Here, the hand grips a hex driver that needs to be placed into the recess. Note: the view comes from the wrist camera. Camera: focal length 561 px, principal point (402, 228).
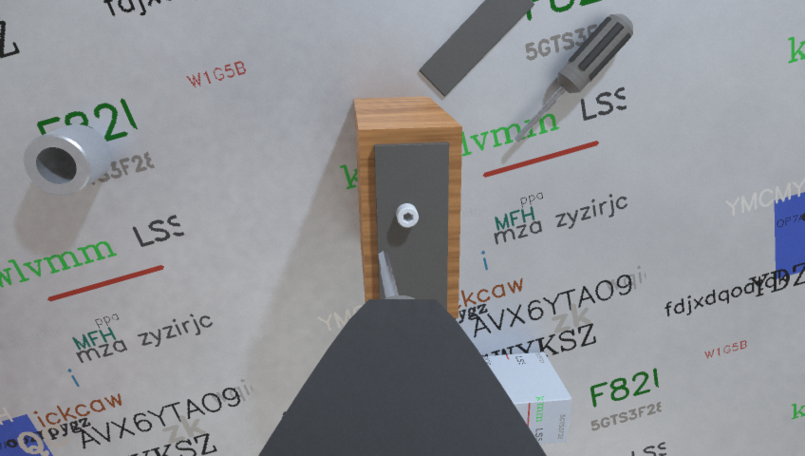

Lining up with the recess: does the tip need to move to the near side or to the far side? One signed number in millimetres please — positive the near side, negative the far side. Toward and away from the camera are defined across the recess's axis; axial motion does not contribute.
-3.5

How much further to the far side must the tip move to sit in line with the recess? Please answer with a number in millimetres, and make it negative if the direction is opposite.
+3.5

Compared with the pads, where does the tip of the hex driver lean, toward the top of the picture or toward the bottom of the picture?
Up

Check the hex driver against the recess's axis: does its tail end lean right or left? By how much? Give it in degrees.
Right, 1 degree

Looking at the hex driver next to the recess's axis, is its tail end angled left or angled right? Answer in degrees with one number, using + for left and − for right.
-1

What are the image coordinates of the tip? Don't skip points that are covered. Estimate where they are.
(383, 255)

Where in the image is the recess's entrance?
(408, 217)

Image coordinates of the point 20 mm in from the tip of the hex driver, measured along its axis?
(390, 288)

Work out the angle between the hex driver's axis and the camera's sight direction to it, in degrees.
25 degrees

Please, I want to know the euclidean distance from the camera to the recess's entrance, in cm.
19.5 cm

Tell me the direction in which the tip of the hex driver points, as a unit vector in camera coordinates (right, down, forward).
[-0.12, -0.37, 0.92]

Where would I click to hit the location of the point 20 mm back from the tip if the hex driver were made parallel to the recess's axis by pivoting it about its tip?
(388, 286)

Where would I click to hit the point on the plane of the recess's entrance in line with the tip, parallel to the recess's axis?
(376, 216)

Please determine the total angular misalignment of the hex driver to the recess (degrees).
2 degrees
